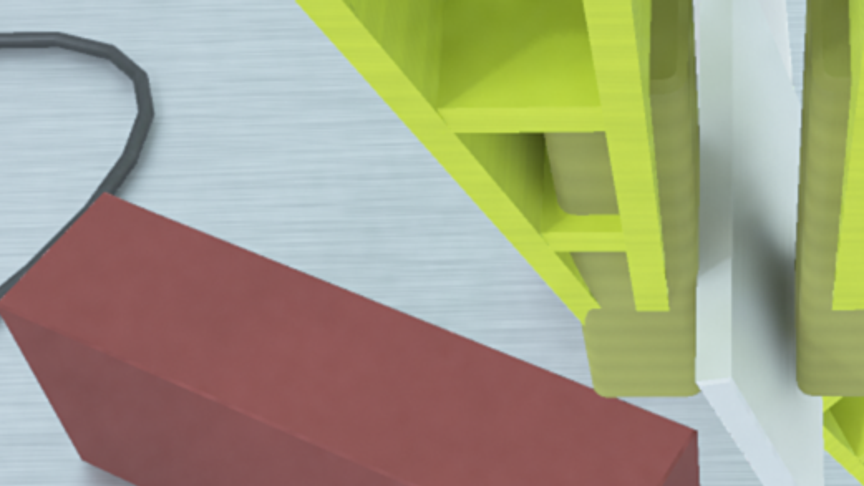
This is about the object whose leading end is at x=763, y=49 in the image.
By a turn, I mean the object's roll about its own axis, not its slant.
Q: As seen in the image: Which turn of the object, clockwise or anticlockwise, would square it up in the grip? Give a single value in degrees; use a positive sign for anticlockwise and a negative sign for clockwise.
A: -15
